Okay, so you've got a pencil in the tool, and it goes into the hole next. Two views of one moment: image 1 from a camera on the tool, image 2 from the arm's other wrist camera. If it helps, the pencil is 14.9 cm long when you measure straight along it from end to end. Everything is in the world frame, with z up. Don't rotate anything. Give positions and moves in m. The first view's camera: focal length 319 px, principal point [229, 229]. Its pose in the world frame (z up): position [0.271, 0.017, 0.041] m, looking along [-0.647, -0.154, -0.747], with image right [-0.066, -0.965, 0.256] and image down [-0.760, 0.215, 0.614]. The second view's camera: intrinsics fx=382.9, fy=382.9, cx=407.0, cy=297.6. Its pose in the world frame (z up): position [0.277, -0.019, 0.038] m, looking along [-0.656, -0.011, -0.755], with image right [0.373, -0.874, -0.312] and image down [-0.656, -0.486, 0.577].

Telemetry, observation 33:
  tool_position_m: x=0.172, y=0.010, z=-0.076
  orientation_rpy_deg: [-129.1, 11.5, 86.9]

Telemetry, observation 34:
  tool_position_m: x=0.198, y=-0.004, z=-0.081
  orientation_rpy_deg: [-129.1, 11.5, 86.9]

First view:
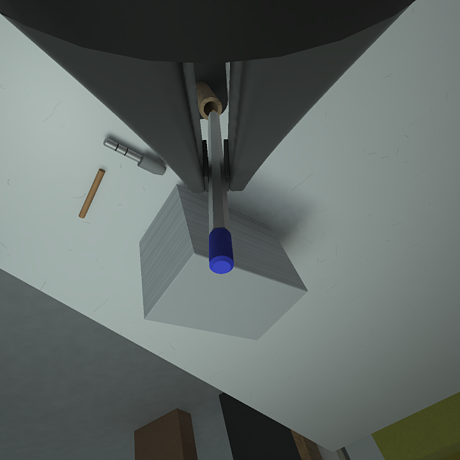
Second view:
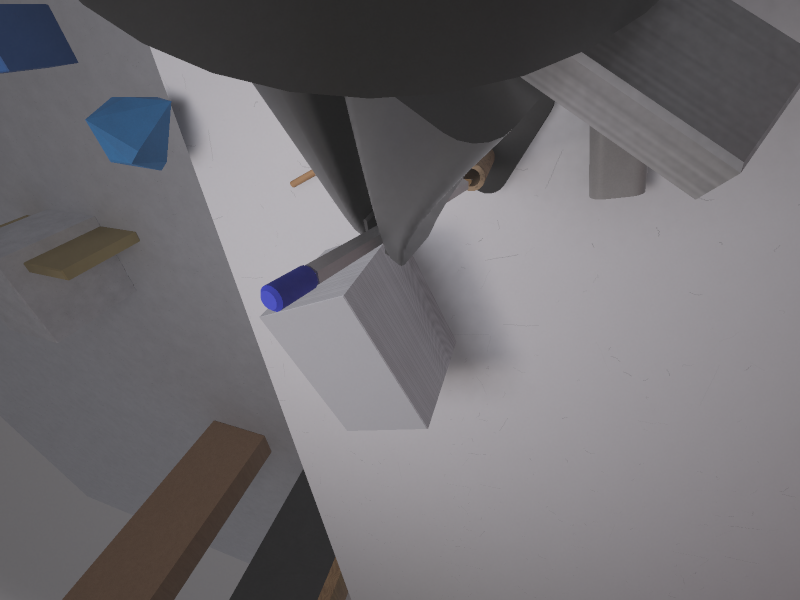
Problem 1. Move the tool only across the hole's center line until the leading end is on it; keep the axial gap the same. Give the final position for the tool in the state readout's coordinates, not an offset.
x=0.198, y=-0.003, z=-0.081
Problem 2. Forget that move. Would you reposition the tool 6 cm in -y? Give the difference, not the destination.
x=0.000, y=-0.060, z=0.000
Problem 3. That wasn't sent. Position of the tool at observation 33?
x=0.172, y=0.010, z=-0.076
